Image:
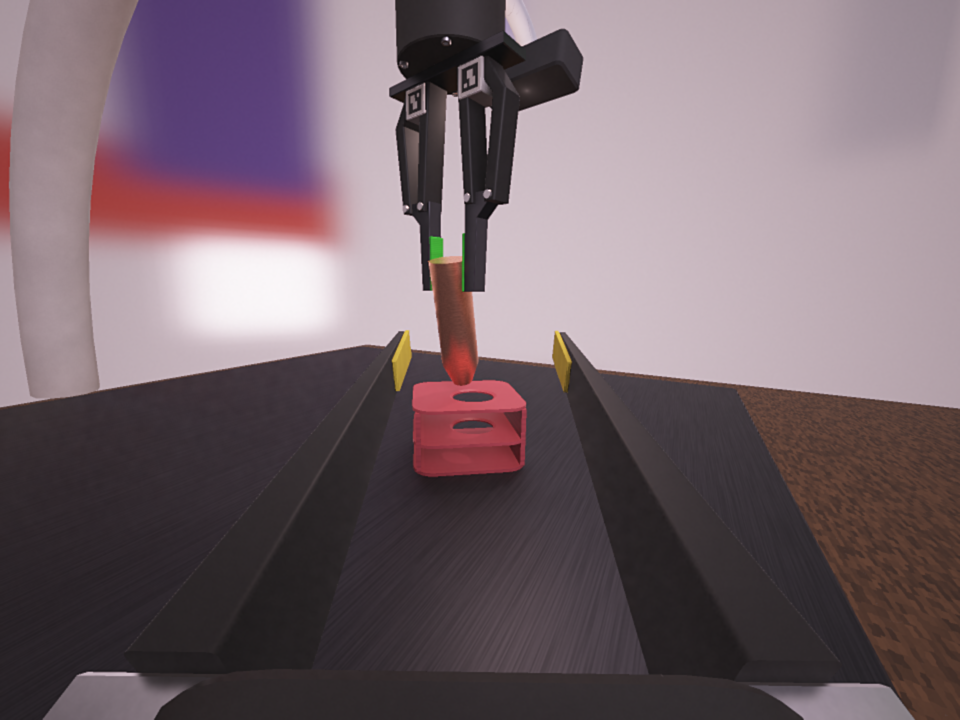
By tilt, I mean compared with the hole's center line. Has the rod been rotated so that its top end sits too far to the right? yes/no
no

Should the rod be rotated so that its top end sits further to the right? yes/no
yes

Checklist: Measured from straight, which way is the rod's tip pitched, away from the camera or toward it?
The tip is pitched 14° away from the camera.

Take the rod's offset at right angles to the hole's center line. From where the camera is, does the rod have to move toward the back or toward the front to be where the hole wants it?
front

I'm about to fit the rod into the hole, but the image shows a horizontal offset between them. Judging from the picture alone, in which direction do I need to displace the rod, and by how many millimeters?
Right, 7.6 mm.
